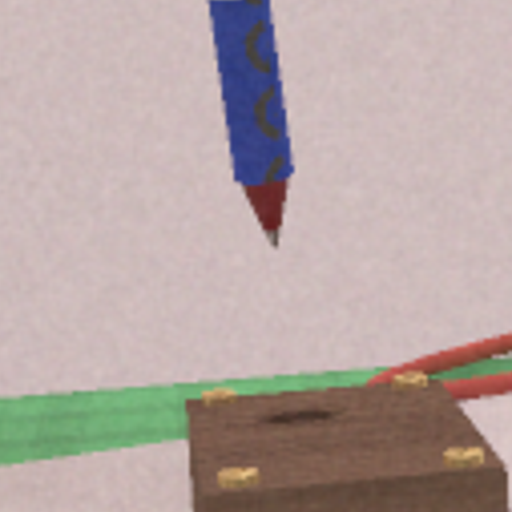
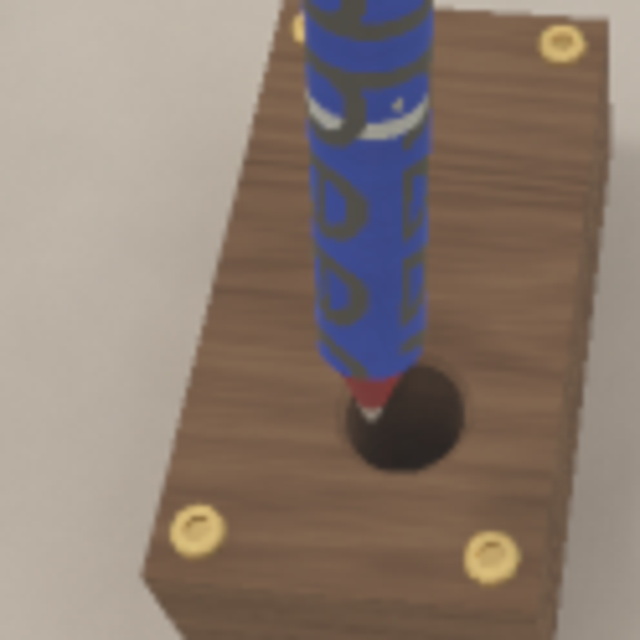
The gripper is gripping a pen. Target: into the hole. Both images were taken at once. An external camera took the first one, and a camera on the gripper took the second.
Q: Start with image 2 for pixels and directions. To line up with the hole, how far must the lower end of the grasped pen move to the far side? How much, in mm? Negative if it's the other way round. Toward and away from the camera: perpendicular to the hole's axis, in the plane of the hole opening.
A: +12.1
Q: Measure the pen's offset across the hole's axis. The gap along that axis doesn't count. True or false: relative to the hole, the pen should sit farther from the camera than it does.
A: True
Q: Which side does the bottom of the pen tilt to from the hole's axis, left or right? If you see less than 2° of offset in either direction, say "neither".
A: left
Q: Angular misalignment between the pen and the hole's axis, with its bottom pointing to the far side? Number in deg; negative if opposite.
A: -8
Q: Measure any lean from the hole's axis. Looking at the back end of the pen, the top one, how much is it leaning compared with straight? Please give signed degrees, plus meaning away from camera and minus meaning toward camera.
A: +8°
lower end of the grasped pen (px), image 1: (274, 246)
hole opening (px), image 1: (299, 413)
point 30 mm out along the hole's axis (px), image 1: (288, 232)
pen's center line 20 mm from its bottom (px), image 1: (258, 134)
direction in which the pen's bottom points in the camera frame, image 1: [0.11, 0.96, 0.25]
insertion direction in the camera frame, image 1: [0.06, 1.00, 0.04]
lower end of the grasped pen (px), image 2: (371, 416)
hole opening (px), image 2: (404, 412)
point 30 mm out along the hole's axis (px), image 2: (370, 287)
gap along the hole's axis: 26.4 mm
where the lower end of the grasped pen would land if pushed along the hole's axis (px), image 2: (401, 515)
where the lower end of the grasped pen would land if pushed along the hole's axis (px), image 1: (283, 401)
